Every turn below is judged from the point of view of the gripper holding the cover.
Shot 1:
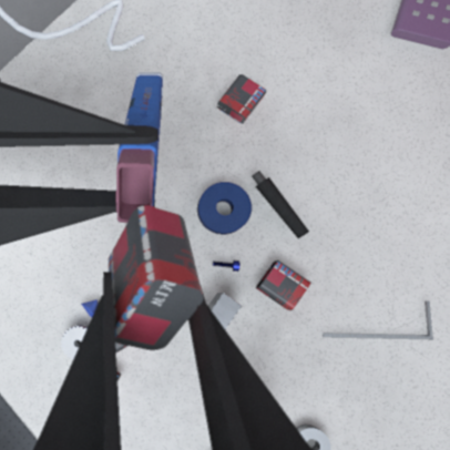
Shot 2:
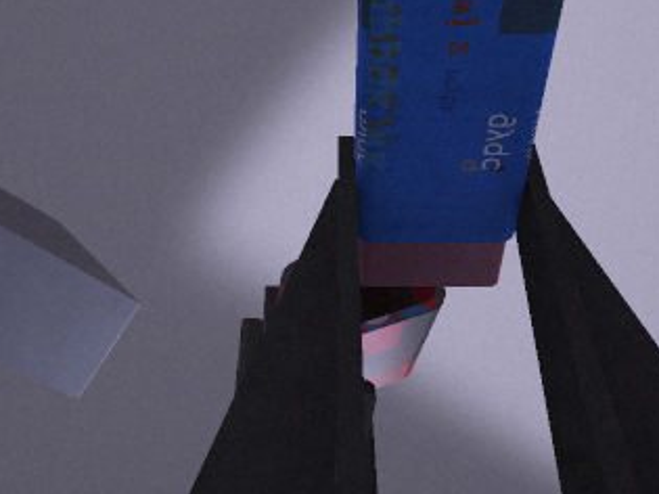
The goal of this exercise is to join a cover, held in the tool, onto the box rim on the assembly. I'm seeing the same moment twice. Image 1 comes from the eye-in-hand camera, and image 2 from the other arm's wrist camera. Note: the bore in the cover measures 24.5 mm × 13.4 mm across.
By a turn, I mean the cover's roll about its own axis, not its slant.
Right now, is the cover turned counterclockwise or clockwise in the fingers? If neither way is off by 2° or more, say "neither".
Clockwise
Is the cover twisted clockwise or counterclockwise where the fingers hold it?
Clockwise
